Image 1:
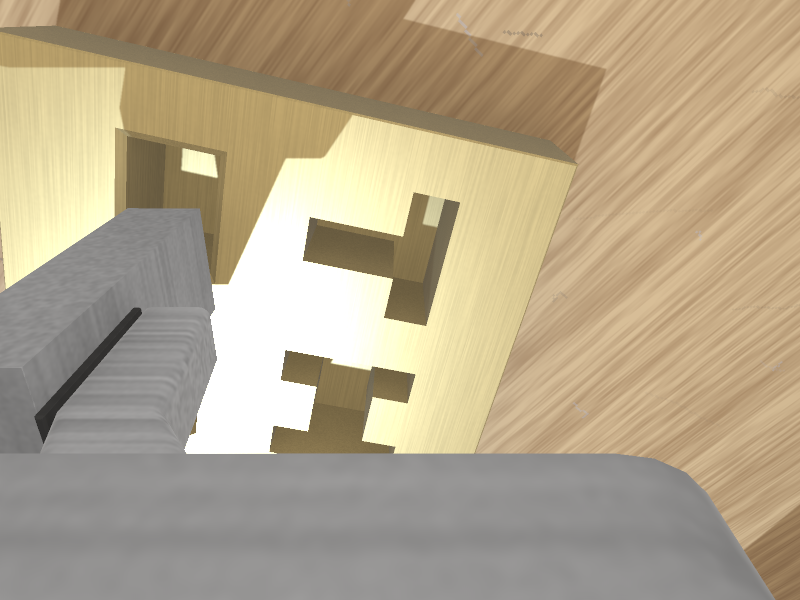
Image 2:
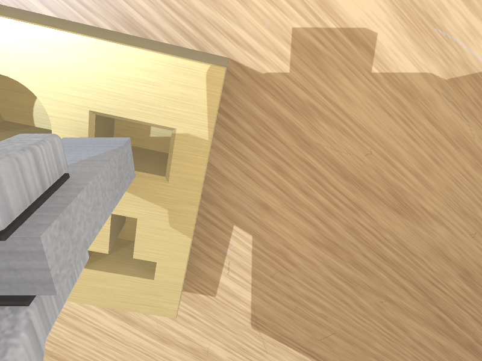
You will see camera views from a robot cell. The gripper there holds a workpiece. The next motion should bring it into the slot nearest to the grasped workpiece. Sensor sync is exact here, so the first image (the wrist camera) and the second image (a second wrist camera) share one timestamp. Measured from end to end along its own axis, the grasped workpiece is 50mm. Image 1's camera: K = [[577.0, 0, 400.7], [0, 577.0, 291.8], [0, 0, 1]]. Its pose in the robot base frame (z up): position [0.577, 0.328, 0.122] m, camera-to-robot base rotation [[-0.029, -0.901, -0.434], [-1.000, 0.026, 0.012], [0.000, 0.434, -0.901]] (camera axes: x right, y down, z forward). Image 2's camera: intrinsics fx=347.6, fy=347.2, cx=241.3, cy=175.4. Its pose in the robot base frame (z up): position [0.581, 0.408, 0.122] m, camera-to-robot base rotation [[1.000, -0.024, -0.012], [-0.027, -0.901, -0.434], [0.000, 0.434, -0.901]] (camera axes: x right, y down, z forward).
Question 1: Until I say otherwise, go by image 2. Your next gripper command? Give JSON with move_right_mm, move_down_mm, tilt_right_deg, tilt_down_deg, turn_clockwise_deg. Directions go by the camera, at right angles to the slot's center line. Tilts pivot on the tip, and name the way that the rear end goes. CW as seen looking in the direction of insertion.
{"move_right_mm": 7.9, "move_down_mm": -1.1, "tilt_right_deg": 0, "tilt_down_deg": 1, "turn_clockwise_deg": 13}
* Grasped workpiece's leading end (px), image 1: (173, 260)
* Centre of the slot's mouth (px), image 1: (168, 210)
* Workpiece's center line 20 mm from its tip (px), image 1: (122, 311)
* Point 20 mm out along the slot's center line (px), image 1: (119, 251)
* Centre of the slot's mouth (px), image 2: (130, 148)
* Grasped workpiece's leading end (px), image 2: (100, 157)
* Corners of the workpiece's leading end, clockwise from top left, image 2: (63, 137), (130, 137), (135, 176), (72, 176)
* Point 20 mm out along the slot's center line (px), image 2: (108, 176)
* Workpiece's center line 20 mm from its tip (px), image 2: (70, 187)
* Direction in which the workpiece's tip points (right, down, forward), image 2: [-0.01, -0.42, 0.91]
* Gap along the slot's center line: 4 mm
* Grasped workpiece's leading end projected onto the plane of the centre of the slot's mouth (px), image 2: (105, 152)
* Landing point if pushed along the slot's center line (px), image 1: (181, 251)
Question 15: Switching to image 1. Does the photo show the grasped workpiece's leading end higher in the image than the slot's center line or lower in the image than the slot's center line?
Lower
